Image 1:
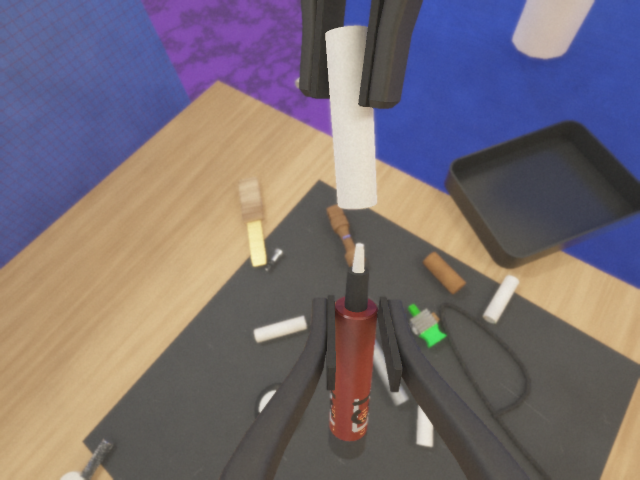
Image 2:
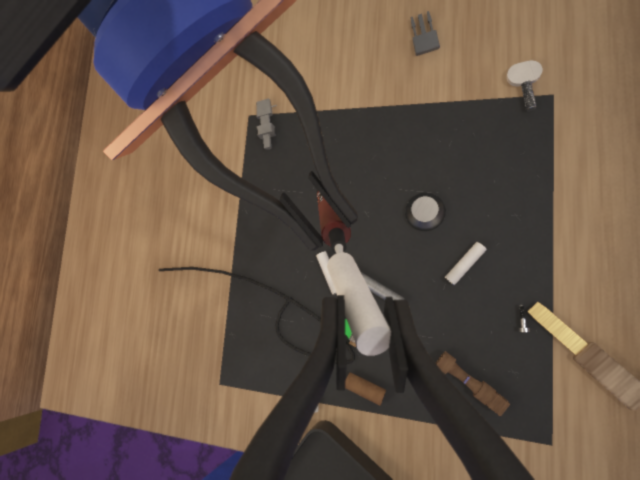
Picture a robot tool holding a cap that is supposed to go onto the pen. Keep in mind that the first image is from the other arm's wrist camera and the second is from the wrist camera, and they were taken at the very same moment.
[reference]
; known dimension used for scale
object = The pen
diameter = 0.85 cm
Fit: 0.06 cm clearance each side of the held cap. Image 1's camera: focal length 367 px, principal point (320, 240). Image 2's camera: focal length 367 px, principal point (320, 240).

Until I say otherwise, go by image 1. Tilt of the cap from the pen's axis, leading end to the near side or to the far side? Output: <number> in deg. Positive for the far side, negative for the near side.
-4
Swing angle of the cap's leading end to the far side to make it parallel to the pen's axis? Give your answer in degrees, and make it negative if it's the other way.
+4
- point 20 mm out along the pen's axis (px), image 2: (345, 280)
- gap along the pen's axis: 16 mm
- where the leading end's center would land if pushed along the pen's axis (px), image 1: (354, 251)
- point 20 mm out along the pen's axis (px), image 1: (363, 187)
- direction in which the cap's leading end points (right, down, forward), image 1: [0.09, 0.95, 0.30]
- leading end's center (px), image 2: (340, 264)
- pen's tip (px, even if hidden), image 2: (340, 257)
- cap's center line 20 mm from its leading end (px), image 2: (352, 290)
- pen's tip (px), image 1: (359, 245)
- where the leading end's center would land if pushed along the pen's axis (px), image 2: (337, 246)
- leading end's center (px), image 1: (357, 204)
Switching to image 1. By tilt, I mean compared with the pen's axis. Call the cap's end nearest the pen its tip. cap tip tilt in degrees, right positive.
7
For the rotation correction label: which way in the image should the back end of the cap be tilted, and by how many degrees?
Right, 7°
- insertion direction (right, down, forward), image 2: [-0.05, -0.46, 0.89]
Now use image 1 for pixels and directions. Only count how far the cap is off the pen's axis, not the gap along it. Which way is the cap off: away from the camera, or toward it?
toward
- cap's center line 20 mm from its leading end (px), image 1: (353, 138)
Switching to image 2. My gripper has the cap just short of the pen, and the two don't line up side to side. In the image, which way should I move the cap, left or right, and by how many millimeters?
Right, 1 mm
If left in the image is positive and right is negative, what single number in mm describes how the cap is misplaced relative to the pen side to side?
+1 mm
